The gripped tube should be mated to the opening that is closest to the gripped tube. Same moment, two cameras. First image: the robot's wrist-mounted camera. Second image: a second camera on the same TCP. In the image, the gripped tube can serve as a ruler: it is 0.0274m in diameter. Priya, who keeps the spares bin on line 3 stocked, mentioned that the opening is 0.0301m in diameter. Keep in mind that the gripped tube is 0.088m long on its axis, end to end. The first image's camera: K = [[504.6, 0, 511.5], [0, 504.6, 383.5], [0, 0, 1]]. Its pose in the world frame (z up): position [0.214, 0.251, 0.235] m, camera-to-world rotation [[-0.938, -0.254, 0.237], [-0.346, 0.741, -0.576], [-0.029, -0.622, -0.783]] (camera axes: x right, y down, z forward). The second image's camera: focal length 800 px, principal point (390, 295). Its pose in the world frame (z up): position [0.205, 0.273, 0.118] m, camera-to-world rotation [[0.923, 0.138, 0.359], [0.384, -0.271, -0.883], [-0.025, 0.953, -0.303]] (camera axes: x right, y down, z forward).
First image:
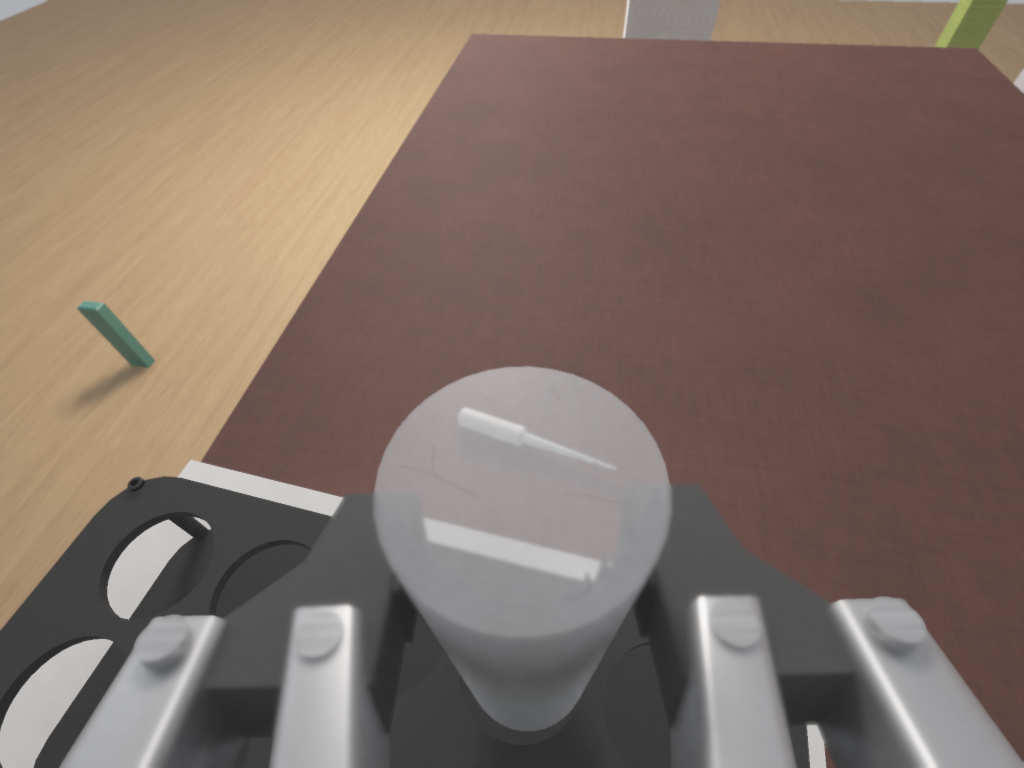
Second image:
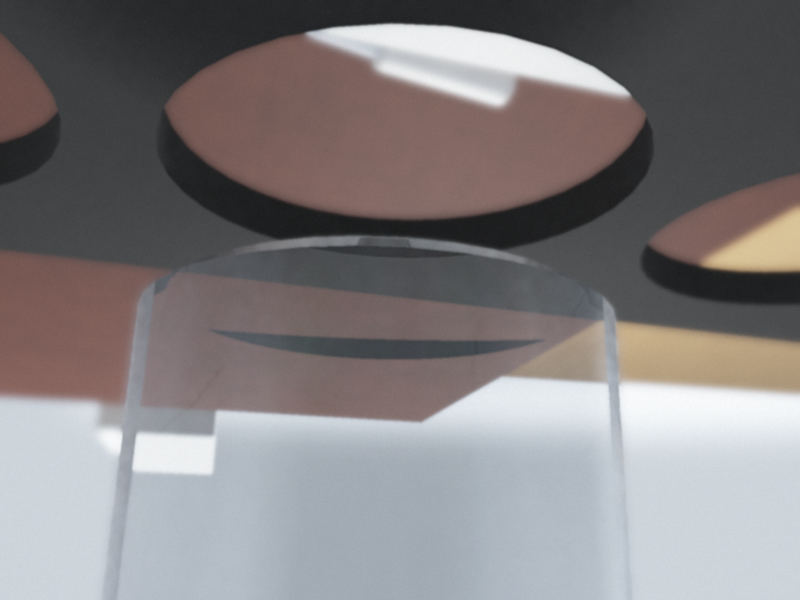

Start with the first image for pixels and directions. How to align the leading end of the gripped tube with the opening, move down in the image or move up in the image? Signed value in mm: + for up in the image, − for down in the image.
-0.5
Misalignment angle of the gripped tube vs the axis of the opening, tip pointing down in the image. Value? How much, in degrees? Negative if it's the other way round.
0
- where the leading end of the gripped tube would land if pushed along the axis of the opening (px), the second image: (382, 177)
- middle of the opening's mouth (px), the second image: (403, 174)
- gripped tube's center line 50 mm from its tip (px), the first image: (524, 596)
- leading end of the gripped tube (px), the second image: (377, 312)
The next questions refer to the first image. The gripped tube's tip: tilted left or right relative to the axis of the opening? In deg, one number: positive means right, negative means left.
0
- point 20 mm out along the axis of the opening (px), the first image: (520, 652)
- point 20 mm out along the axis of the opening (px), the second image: (395, 503)
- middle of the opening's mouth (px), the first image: (521, 669)
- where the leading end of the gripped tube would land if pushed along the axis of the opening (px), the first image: (527, 666)
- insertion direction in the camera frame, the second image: [0.02, -0.95, 0.30]
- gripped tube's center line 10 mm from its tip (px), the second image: (372, 483)
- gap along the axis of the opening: 8.9 mm
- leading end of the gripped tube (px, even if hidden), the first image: (526, 659)
